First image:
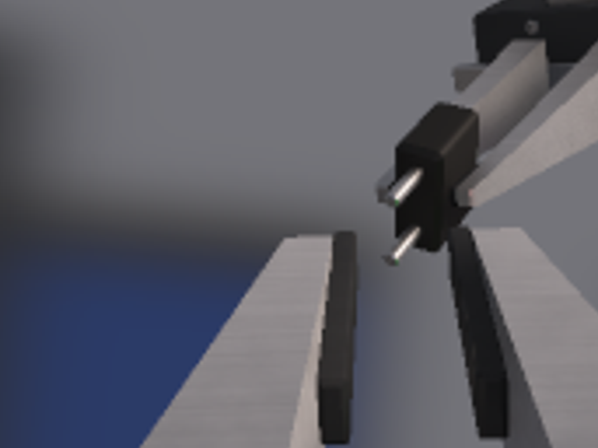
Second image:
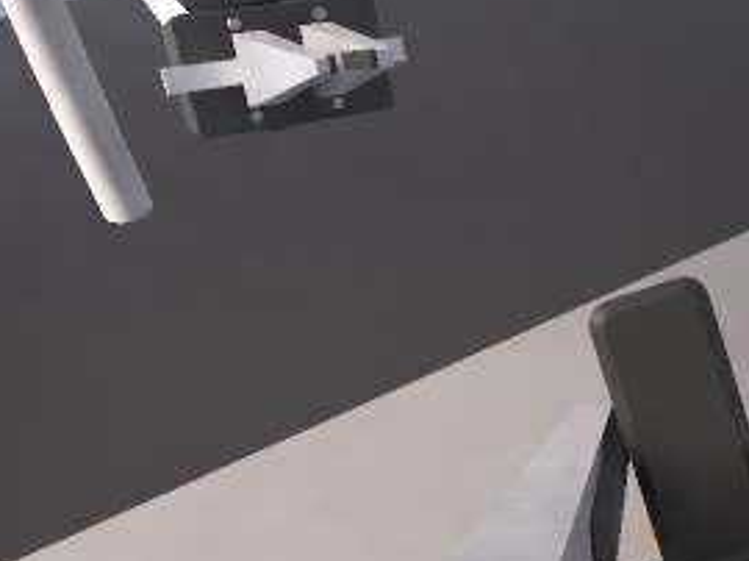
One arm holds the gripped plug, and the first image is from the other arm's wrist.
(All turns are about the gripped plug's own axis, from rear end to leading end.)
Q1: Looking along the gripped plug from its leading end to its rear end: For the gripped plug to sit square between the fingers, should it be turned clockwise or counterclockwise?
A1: Counterclockwise
